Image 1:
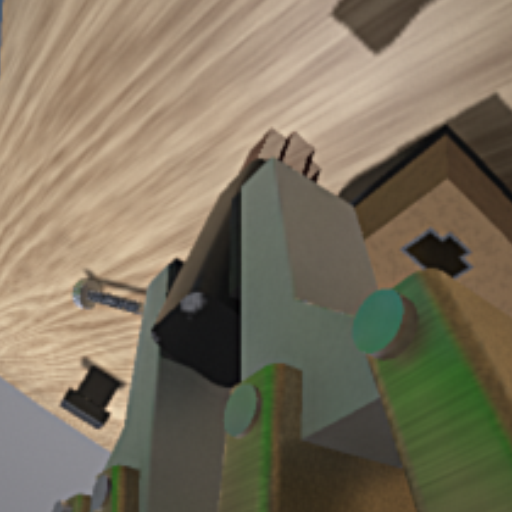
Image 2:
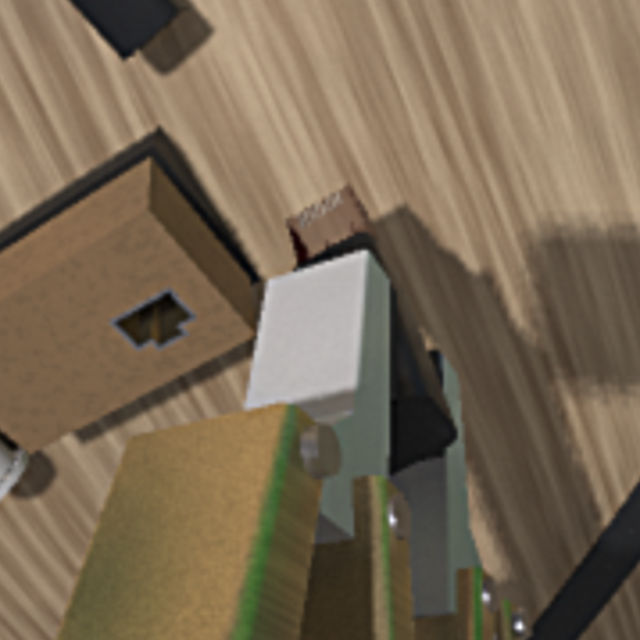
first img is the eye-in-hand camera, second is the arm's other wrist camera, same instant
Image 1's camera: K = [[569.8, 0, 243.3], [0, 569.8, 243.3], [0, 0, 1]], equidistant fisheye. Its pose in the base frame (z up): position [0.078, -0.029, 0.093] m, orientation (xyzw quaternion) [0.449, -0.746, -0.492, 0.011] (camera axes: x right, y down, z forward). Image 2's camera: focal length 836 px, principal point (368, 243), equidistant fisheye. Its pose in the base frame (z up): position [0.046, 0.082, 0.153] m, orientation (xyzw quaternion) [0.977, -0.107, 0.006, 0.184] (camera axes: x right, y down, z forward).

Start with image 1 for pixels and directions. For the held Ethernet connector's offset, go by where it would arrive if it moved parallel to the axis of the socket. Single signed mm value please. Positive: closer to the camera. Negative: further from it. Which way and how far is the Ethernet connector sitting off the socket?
19.2

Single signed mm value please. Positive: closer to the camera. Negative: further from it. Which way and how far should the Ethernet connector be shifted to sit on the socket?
-19.2

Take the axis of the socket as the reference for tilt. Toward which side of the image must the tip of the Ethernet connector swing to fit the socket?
Right

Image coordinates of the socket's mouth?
(437, 258)

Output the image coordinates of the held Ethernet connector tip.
(285, 158)

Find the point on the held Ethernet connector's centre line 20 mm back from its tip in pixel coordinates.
(262, 219)

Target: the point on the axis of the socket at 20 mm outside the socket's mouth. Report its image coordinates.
(434, 330)

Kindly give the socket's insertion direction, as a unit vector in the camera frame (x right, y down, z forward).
[0.27, -0.63, 0.73]

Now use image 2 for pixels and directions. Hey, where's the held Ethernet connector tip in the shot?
(327, 215)

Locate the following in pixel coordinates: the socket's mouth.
(153, 319)

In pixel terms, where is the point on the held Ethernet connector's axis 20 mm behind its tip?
(352, 296)

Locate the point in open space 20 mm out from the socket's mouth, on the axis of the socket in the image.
(152, 400)

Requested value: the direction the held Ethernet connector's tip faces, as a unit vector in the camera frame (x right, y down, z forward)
[-0.22, -0.61, 0.76]

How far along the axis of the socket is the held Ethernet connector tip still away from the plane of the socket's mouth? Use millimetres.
3.1 mm

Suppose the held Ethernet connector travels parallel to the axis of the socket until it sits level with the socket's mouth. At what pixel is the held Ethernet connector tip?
(324, 204)

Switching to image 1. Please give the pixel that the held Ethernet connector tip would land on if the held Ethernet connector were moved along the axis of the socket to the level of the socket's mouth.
(289, 149)

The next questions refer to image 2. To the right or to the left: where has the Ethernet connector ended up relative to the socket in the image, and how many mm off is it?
To the right, 31.3 mm

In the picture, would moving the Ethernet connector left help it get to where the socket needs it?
Yes

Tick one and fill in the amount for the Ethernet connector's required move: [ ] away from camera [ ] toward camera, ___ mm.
Away from camera, 20.8 mm

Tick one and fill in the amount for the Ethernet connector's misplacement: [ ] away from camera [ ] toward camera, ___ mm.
Toward camera, 20.8 mm
